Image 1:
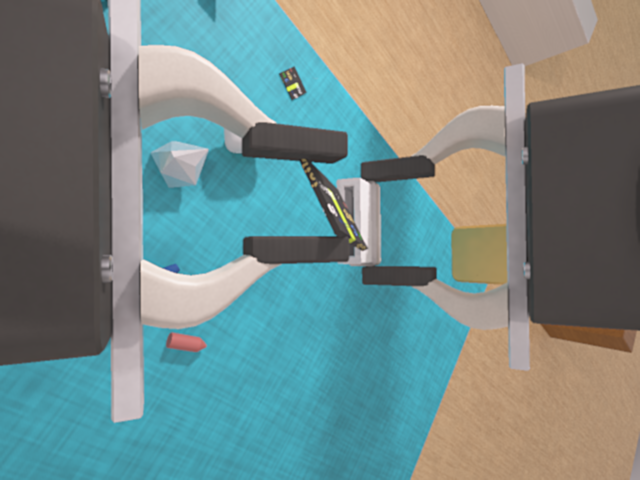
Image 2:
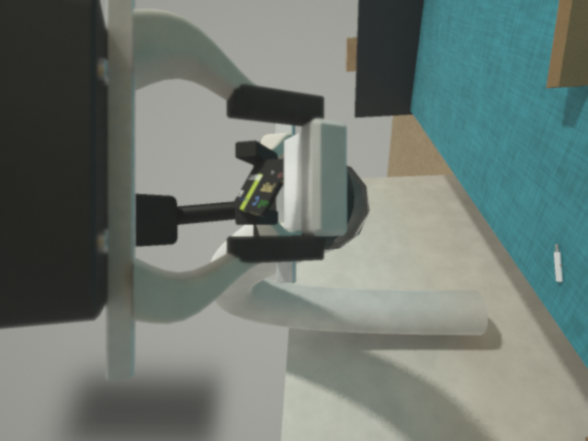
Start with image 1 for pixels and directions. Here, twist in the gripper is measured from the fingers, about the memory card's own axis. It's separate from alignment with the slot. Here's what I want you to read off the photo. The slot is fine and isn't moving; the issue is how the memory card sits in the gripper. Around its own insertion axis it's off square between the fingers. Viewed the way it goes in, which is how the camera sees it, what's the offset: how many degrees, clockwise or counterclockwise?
28 degrees counterclockwise
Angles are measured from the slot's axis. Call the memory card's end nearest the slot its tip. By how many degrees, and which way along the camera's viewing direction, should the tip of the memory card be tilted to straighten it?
2° toward the camera
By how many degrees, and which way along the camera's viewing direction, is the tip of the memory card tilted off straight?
2° away from the camera
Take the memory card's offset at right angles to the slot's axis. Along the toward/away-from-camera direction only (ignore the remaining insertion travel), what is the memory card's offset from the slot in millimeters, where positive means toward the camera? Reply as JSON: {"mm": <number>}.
{"mm": 3}
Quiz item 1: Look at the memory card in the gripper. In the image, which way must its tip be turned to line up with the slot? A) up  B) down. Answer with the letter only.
A
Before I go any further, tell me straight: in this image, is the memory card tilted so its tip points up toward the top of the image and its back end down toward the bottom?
No
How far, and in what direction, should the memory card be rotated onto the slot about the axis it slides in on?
28 degrees clockwise
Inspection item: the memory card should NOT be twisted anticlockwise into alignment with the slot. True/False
True
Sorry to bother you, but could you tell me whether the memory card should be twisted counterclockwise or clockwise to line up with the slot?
Clockwise
